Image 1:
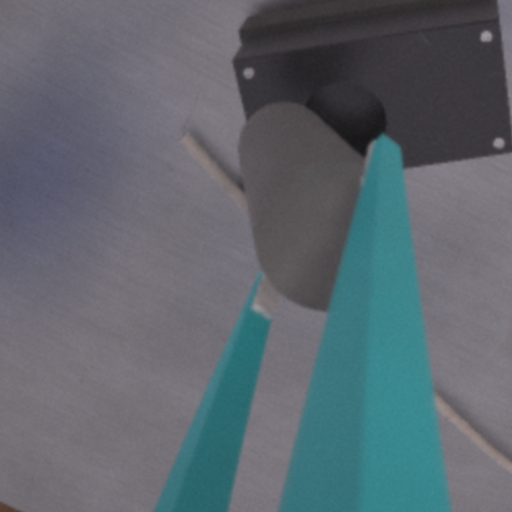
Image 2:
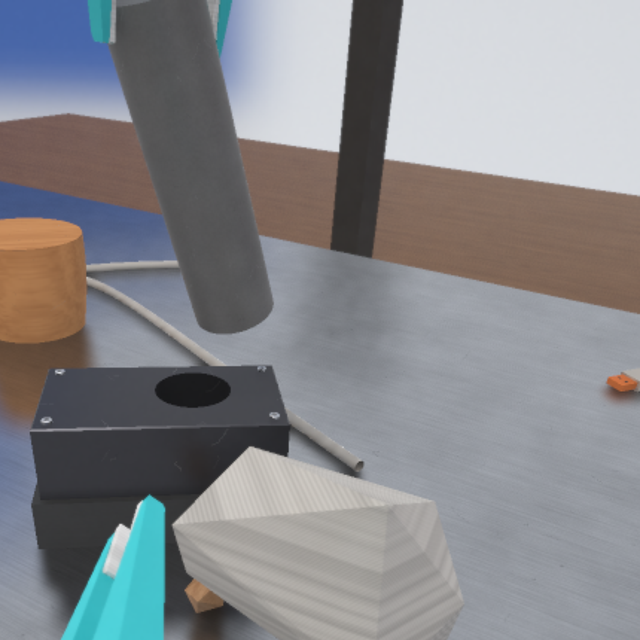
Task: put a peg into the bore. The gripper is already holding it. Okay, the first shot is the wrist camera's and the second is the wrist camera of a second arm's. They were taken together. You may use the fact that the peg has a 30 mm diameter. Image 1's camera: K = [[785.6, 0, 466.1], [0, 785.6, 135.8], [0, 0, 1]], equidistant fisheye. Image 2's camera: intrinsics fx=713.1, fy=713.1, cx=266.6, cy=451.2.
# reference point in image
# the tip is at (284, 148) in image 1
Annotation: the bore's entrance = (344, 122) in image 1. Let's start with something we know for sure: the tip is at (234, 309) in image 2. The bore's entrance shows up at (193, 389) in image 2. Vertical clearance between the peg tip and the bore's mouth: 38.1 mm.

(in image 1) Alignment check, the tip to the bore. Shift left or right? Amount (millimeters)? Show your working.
Tip at (284, 148), bore at (344, 122)
Gap along the axis ≈ 38.1 mm
Pushed straight in, it lands at (297, 106)
Its miss has a component of 49.1 px left
Scale that way ≈ 2.73 px/mm
Offset = 49.1 / 2.73 = 18.0 mm
Answer: 18.0 mm right
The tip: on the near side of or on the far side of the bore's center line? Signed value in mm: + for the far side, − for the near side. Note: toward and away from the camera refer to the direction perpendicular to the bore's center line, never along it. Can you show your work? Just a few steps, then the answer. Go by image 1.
Image 1: tip at (284, 148), bore at (344, 122)
Image 2: tip at (234, 309), bore at (193, 389)
Let g be the gap along the axis, d the offset away from image 1's camera, and s the offset to the right in image 1
s ≈ -18.0 mm
In image 1 it looks 11.3 mm out along the axis: 0.38 g + 0.92 d + 0.08 s = 11.3
In image 2 it looks 29.9 mm out along the axis: 0.89 g + 0.43 d + 0.17 s = 29.9
Solving: g = 37.9 mm, d = -1.8 mm
Answer: -1.8
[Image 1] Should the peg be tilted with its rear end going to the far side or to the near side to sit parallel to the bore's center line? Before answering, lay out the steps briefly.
Tip at (284, 148)
50 mm back along its center line: (301, 179)
If it were straight, that would be at (261, 226)
The difference has a component of 49.4 px to the near side
At about 3.36 px/mm, that's 49.4 / 3.36 = 14.7 mm
Its rear end leans asin(14.7 / 50) = 17° that way, so its tip points to the far side
Answer: Far side
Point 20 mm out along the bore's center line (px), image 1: (340, 144)
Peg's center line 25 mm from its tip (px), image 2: (218, 251)
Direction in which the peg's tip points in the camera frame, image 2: [0.19, 0.68, 0.71]
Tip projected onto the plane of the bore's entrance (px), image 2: (232, 398)
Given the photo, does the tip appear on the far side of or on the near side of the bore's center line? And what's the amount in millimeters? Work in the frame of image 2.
8.1 mm to the near side
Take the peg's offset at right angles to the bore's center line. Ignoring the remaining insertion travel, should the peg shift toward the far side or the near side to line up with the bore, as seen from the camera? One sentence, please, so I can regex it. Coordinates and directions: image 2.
It should shift toward the far side.
